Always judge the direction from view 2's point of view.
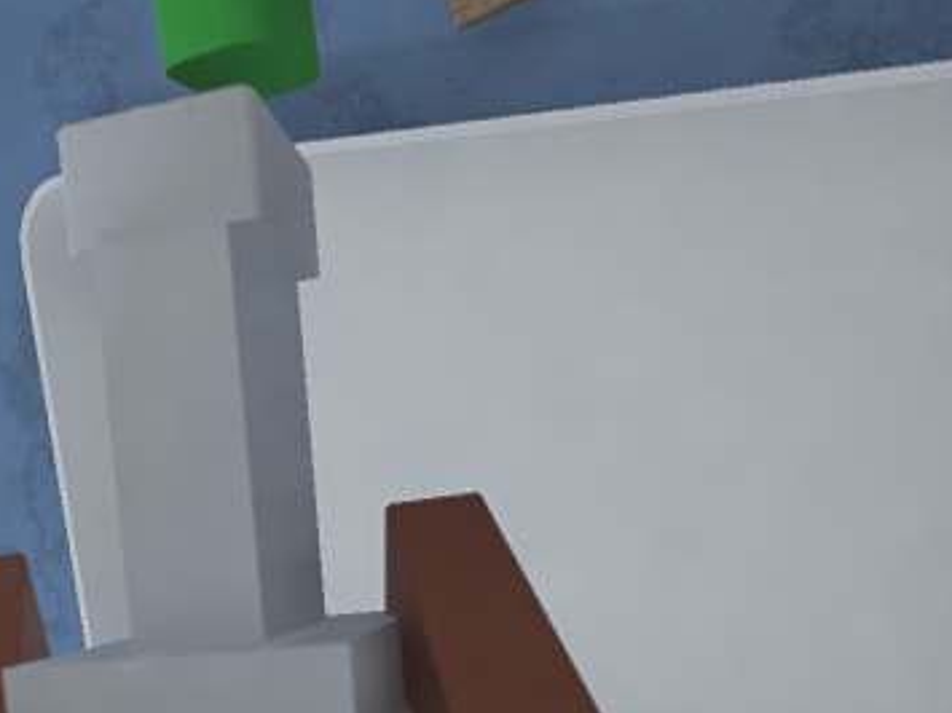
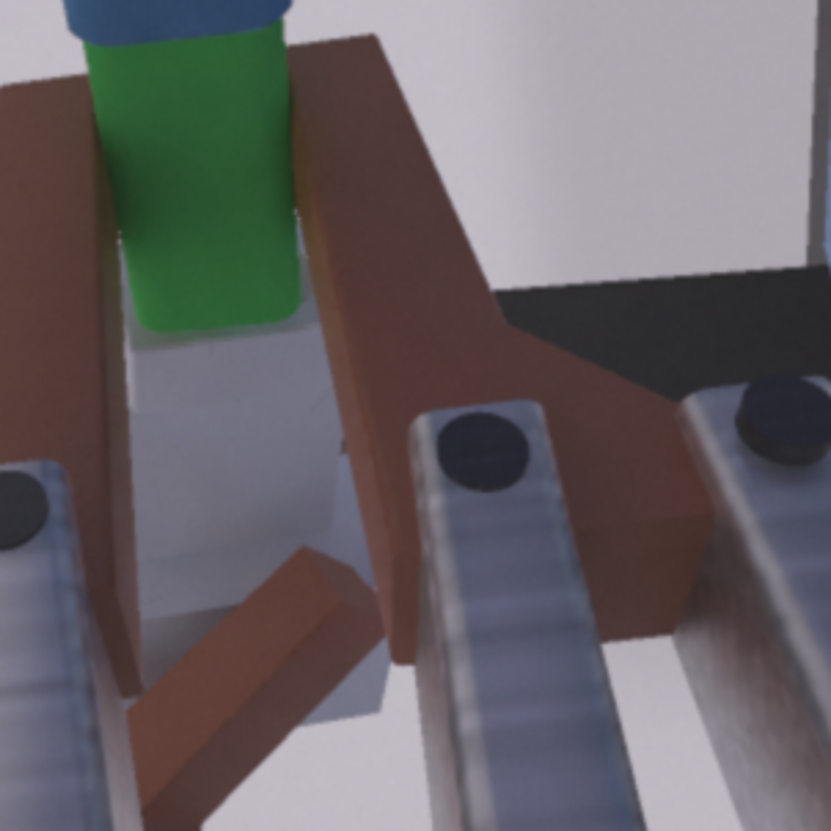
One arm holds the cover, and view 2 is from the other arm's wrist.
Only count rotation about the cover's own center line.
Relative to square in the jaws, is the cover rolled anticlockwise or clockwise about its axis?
Clockwise
